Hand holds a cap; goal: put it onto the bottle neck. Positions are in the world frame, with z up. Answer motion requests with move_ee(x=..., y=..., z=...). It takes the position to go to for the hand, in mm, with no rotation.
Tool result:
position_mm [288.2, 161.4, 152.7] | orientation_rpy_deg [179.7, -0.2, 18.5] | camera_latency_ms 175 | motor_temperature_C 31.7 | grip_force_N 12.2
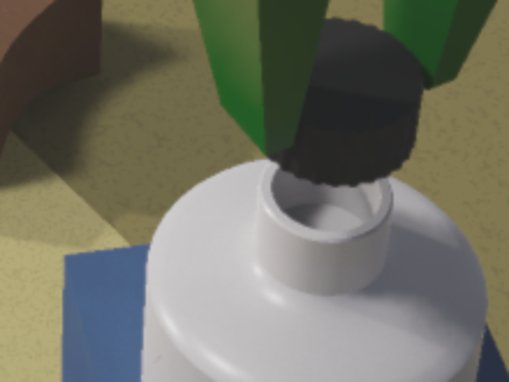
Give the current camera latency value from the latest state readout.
175 ms
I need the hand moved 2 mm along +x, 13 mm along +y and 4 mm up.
move_ee(x=290.2, y=174.4, z=156.7)
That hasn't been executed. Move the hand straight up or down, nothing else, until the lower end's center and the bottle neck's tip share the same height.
move_ee(x=288.2, y=161.4, z=129.1)
